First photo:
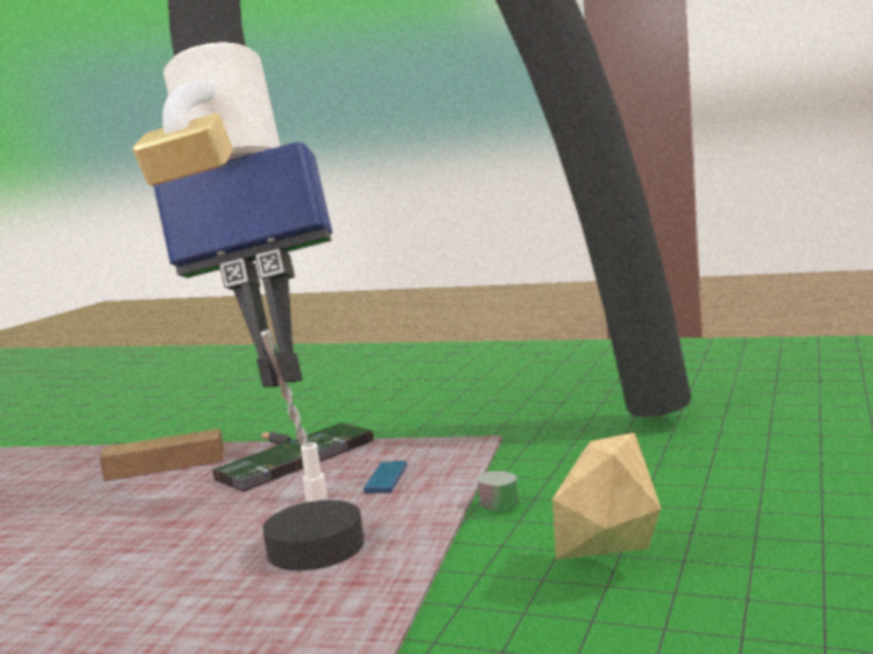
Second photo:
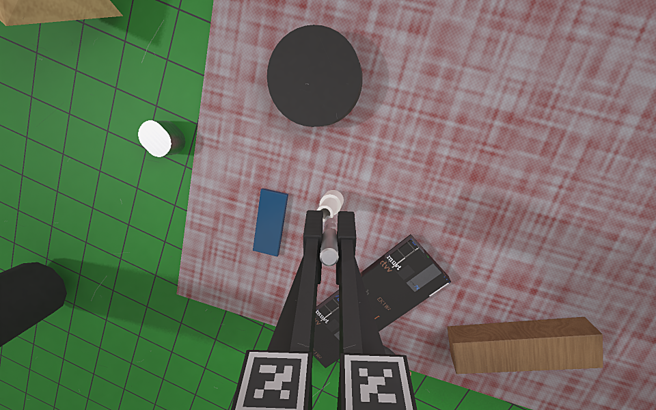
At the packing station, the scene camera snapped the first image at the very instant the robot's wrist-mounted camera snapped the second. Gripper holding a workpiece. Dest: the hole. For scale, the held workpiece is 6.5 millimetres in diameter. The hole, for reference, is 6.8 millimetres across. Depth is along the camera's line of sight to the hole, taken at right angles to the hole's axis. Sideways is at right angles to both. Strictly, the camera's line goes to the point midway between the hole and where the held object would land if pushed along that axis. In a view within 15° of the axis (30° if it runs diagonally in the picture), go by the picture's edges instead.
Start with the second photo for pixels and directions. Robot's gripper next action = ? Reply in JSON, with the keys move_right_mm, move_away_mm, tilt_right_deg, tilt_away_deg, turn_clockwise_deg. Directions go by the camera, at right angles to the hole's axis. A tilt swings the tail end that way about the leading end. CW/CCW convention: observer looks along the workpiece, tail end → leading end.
{"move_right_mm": -4.7, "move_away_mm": -1.3, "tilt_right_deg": -4, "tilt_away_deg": 11, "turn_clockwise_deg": 0}
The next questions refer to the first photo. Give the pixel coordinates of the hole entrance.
[308, 445]
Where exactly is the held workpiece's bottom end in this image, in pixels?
[304, 443]
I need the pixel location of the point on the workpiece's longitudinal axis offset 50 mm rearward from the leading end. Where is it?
[281, 377]
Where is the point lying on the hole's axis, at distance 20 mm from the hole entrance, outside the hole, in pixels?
[304, 417]
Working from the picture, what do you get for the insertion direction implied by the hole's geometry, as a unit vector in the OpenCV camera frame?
[0.11, 0.97, 0.20]
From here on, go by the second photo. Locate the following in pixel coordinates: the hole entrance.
[324, 214]
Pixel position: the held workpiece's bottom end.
[330, 220]
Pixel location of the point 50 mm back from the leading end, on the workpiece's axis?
[329, 237]
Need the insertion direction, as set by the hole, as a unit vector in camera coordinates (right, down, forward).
[0.16, -0.25, 0.96]
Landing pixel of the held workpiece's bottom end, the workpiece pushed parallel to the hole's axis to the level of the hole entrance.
[330, 219]
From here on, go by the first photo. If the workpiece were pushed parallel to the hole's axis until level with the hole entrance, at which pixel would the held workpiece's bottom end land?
[304, 444]
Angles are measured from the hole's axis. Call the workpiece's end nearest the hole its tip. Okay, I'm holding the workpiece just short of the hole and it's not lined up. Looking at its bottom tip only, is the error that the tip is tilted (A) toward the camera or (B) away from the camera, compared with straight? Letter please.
B
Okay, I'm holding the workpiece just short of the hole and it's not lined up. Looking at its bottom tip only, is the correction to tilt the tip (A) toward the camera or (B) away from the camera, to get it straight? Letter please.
A
